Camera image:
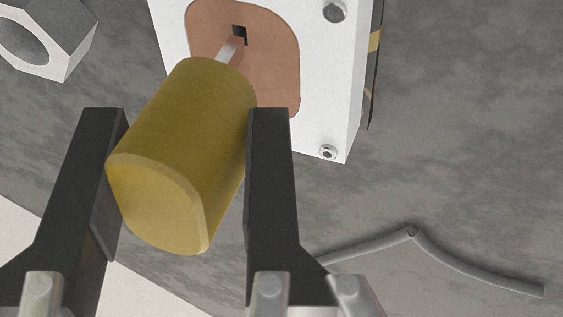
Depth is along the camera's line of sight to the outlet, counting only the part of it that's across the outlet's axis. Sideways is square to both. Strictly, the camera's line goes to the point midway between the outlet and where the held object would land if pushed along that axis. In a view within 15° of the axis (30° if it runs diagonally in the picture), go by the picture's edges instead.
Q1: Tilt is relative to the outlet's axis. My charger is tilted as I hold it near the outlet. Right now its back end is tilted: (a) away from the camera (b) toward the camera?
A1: b
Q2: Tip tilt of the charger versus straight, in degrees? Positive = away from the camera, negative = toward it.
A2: +1.9°
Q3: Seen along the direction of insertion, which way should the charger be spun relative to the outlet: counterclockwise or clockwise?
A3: It should be spun counterclockwise.
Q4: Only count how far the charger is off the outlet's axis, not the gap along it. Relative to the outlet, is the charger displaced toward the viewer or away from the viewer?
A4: Away from the viewer
